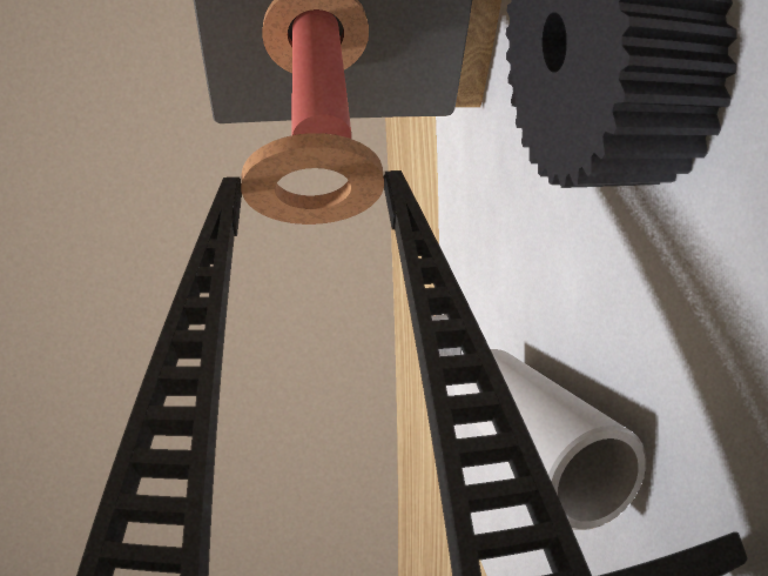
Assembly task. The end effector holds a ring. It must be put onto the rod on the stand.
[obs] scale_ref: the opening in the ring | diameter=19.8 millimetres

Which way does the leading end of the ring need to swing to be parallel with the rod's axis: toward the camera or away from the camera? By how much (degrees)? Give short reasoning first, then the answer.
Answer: If it were straight, the ring would be seen about 45° from end-on
It's seen about 56° from end-on
Its tail end leans 56 - 45 = 11° away from the camera, so its leading end points toward the camera
=> Away, 11°
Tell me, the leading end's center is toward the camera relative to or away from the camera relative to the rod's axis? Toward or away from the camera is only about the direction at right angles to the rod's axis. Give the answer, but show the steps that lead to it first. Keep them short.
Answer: Leading end at [312, 175], rod at [322, 138]
Gap along the axis ≈ 11.0 mm
Pushed straight on, it lands at [311, 147]
Its miss has a component of 9.2 px away from the camera
Scale that way ≈ 2.72 px/mm
Offset = 9.2 / 2.72 = 3.4 mm
=> Away
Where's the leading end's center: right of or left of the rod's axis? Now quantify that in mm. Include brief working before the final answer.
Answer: Leading end at [312, 175], rod at [322, 138]
Gap along the axis ≈ 11.0 mm
Pushed straight on, it lands at [311, 147]
Its miss has a component of 11.2 px left
Scale that way ≈ 3.64 px/mm
Offset = 11.2 / 3.64 = 3.1 mm
=> Left, 3.1 mm
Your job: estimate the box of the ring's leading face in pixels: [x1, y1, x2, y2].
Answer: [241, 132, 382, 211]
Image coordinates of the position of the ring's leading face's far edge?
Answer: [314, 211]
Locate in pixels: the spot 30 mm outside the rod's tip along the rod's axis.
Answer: [327, 221]
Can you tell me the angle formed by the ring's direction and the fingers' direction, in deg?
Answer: 19°
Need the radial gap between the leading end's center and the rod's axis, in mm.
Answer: 4.6 mm
